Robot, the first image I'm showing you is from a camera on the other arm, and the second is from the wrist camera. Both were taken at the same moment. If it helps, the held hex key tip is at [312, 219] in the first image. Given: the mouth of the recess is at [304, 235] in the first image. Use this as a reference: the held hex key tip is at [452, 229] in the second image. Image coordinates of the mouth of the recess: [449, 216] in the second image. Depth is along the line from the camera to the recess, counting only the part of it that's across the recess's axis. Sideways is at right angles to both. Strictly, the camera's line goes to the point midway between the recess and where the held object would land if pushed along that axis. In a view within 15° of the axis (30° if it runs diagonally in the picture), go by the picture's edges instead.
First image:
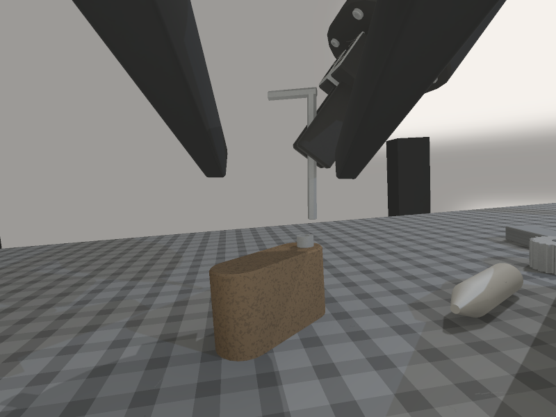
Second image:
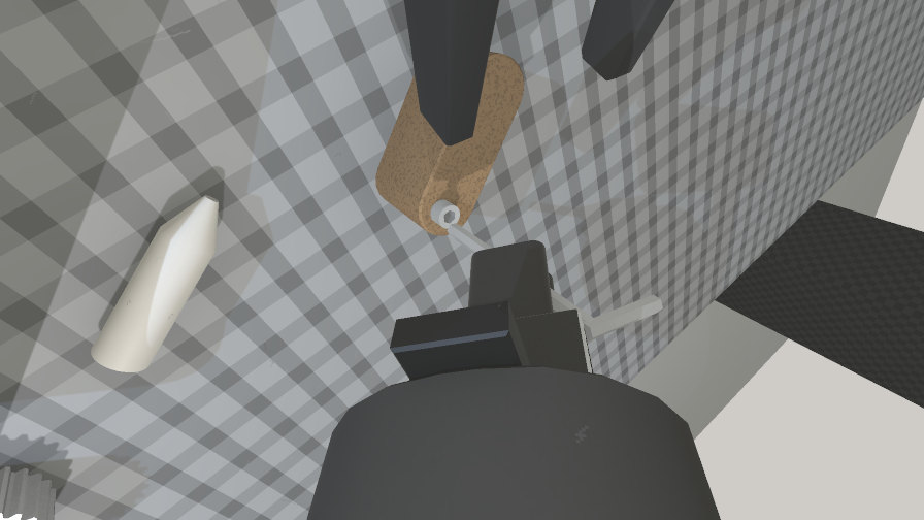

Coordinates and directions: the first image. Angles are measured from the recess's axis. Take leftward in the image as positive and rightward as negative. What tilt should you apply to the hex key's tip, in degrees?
-3°
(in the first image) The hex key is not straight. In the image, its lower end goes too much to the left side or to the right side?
left
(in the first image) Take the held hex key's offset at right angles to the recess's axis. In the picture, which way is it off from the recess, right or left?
right
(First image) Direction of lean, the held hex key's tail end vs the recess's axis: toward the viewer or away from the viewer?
toward
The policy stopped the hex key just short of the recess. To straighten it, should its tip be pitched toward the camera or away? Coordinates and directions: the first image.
Its tip should be pitched toward the camera.
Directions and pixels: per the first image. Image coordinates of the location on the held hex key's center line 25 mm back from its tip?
[312, 171]
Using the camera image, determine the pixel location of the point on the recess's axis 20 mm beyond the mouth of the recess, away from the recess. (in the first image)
[302, 197]
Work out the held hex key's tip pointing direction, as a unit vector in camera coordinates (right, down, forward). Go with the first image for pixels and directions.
[0.02, 0.99, 0.14]
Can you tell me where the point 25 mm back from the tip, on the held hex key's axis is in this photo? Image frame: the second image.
[495, 259]
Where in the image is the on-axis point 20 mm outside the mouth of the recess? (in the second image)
[483, 239]
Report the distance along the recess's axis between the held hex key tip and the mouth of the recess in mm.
8.6 mm
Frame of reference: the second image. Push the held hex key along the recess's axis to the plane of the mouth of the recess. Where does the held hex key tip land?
[439, 219]
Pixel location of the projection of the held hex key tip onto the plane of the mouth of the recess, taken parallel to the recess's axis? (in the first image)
[313, 235]
